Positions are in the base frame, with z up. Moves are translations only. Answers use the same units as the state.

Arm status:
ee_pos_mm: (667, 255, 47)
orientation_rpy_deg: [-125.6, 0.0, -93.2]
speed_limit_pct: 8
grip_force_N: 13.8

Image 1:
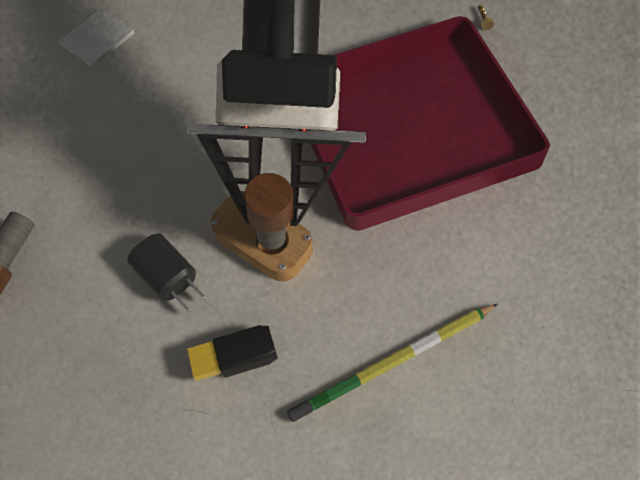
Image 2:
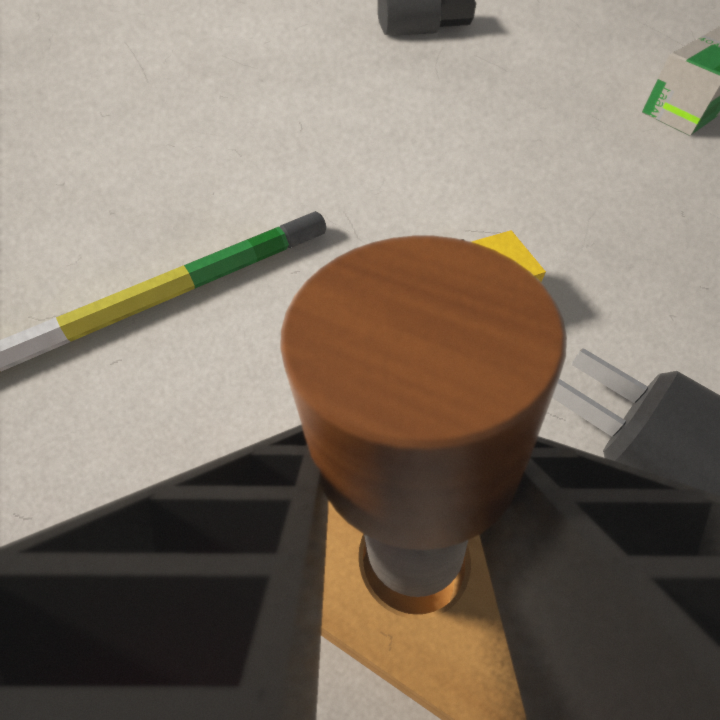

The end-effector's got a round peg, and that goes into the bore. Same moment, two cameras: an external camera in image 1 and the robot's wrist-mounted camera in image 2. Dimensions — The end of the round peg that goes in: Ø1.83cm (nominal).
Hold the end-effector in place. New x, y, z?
(667, 255, 47)
